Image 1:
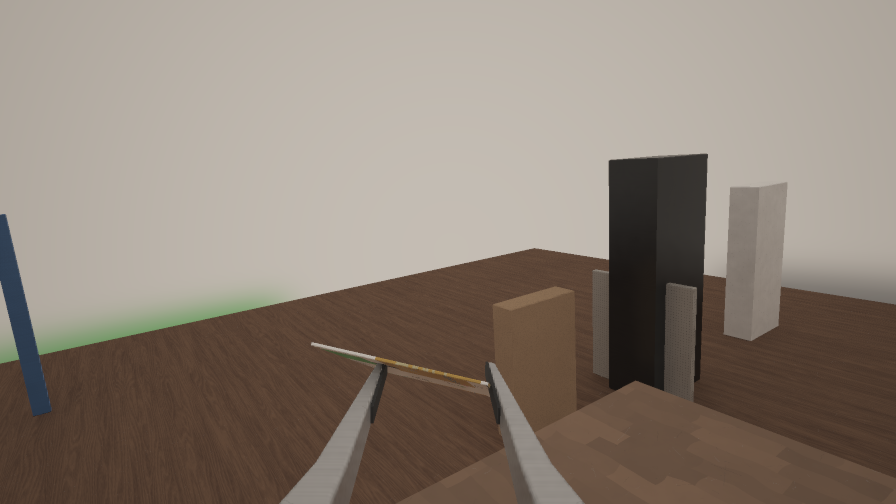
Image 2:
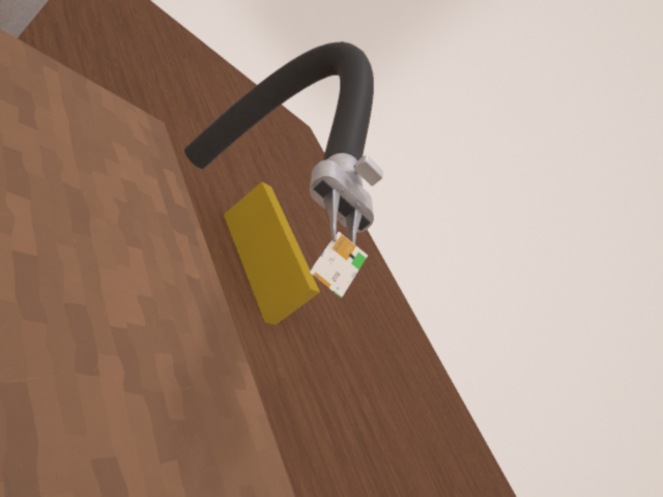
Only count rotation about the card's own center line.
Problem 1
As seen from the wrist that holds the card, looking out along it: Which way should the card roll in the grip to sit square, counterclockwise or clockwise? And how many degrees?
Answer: 13° counterclockwise
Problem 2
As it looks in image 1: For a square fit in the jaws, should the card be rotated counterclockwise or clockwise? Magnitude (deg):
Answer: 13° counterclockwise
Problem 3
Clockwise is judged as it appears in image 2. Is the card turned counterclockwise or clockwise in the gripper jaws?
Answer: Counterclockwise
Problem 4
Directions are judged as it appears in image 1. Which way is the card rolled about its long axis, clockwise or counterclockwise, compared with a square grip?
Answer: Clockwise
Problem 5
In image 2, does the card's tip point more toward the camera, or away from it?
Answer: Toward
